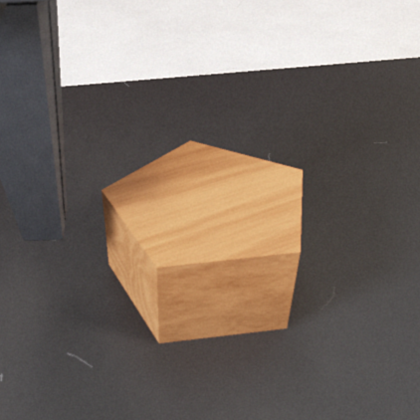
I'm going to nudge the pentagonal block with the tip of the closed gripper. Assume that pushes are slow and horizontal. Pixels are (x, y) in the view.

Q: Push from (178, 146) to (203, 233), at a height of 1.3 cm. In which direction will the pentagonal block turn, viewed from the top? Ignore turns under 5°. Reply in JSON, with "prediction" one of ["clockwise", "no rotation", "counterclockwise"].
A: {"prediction": "no rotation"}
